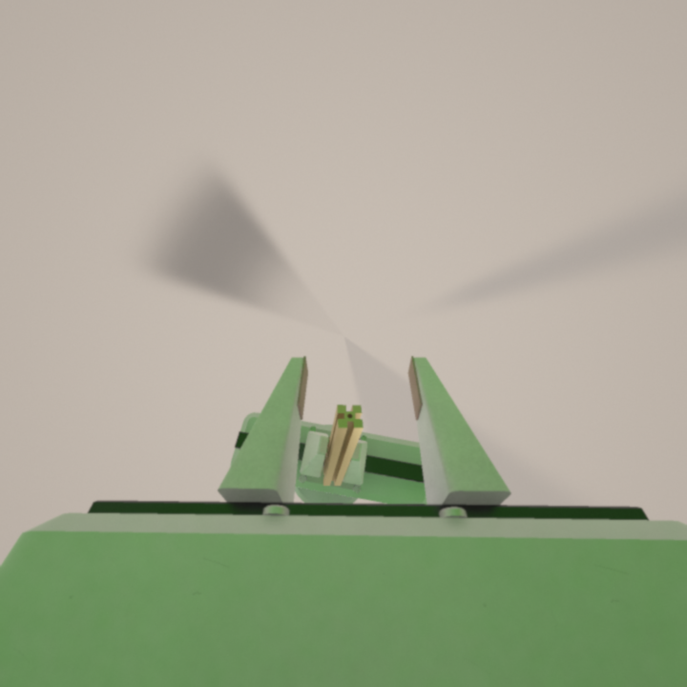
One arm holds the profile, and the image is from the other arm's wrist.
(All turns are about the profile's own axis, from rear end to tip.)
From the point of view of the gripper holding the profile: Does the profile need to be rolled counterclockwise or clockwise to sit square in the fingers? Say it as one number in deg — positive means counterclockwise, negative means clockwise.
11

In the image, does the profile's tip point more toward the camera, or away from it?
toward

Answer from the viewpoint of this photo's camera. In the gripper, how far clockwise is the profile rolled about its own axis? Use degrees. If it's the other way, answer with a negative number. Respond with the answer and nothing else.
-11
